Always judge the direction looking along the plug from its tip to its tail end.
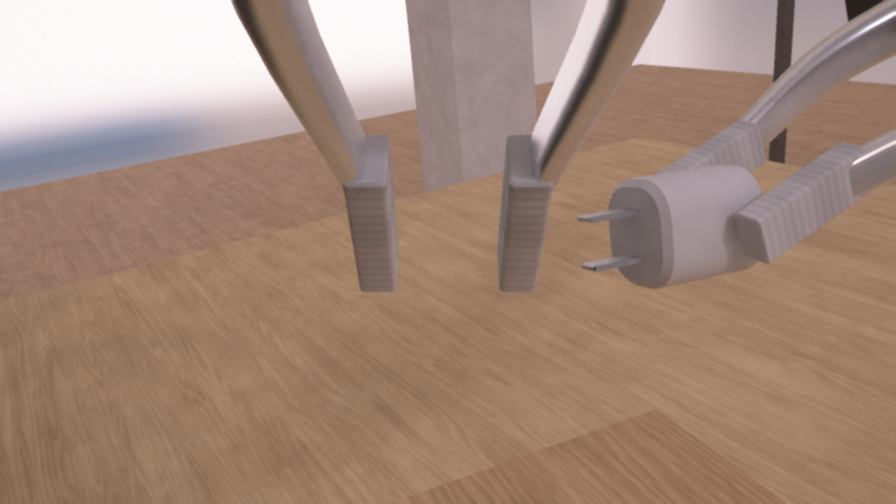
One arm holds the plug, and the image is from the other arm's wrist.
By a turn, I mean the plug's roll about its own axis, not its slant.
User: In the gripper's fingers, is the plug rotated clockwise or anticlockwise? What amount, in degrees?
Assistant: 12.6° anticlockwise

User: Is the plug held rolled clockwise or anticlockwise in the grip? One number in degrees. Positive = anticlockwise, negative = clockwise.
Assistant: +12.6
